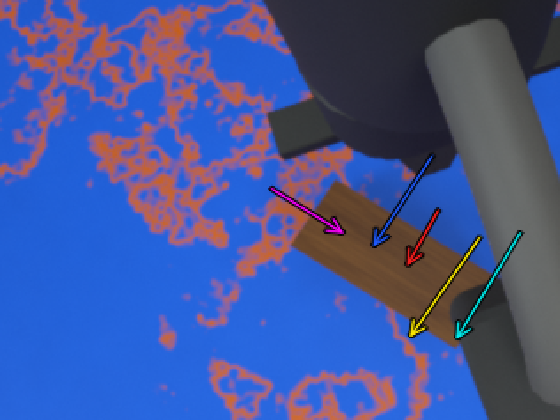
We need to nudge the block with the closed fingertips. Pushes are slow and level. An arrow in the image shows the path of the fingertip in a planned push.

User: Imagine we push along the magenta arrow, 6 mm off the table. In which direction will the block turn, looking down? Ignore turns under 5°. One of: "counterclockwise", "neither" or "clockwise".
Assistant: neither
